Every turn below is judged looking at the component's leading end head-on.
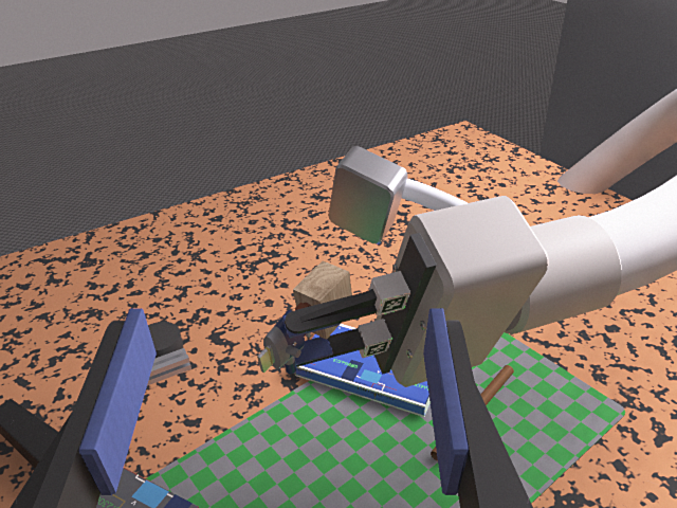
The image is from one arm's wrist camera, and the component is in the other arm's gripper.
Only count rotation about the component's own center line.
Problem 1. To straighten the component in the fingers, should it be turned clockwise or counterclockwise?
Clockwise
